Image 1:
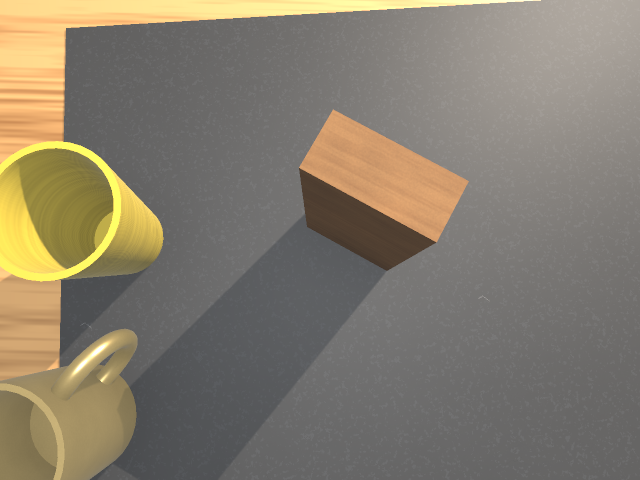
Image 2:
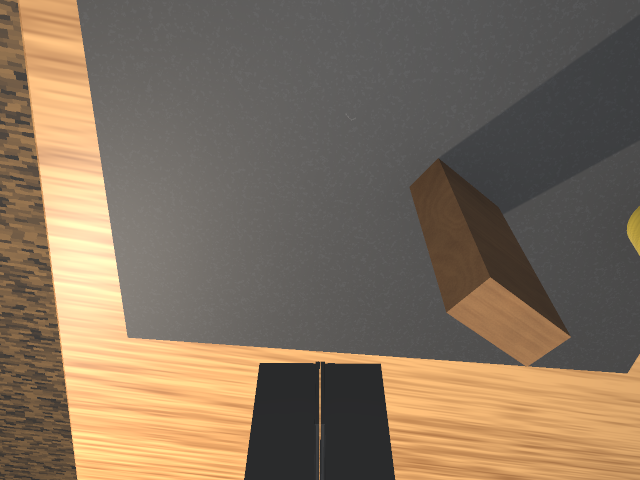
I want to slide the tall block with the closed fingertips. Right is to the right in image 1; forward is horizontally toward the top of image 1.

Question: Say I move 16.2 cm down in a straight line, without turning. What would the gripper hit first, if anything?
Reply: Nothing
